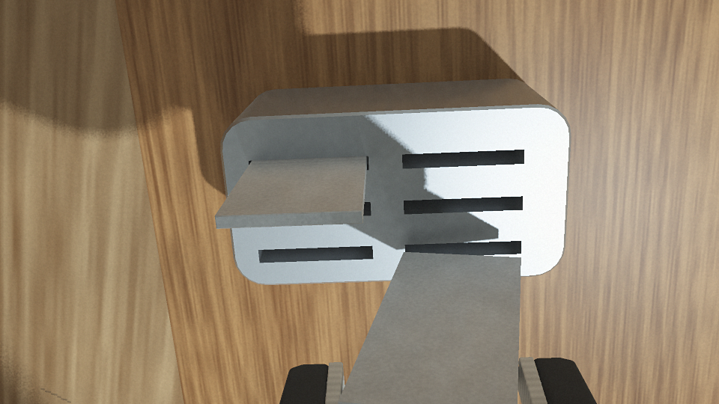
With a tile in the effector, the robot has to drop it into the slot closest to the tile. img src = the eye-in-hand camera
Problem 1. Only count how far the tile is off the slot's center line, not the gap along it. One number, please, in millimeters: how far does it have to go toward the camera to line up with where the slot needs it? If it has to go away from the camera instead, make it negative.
-0.6 mm
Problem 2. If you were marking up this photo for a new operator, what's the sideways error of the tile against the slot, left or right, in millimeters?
Left, 1.1 mm
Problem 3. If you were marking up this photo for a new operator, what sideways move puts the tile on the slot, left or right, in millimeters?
Right, 1.1 mm
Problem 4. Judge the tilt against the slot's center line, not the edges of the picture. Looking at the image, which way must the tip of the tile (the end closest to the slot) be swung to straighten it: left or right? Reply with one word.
left
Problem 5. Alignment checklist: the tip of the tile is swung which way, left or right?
right
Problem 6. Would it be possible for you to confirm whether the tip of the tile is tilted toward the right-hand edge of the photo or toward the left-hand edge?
It is tilted toward the right-hand edge.
